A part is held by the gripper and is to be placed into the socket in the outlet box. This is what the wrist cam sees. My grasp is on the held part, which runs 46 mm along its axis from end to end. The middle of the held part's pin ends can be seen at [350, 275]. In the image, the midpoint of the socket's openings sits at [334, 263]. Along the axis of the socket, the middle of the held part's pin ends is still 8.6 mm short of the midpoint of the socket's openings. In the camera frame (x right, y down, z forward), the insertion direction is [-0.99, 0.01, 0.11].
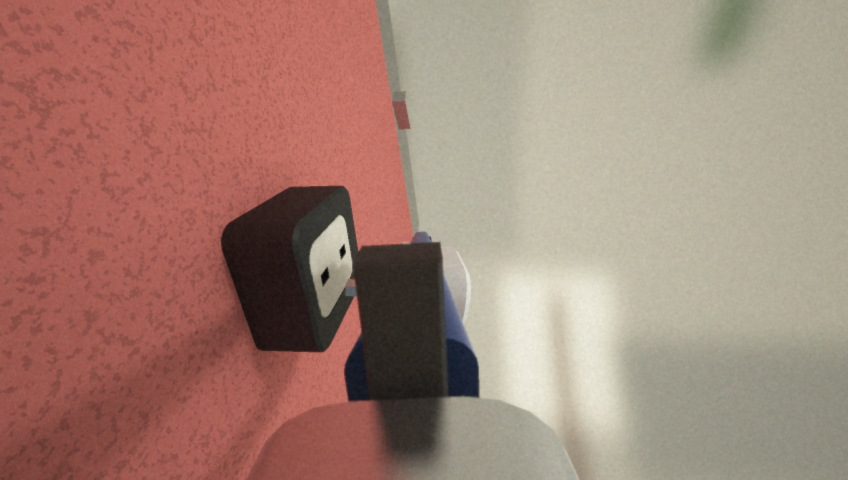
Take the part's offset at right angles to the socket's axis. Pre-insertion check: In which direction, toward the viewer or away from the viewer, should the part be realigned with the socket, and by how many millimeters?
Away from the viewer, 4.6 mm
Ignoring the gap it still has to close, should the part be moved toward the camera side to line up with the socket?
No
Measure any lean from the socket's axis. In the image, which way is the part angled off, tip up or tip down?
Tip up
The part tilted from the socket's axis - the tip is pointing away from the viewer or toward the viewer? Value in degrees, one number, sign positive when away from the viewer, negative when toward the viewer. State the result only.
-13
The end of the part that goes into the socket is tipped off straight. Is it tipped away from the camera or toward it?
toward
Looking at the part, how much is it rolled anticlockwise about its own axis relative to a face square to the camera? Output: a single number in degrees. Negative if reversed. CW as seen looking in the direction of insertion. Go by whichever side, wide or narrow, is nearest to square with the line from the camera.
25
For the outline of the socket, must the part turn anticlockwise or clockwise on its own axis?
anticlockwise
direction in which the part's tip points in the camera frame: [-0.99, -0.10, -0.10]
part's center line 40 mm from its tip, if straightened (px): [446, 275]
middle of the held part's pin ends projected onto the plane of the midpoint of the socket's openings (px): [330, 275]
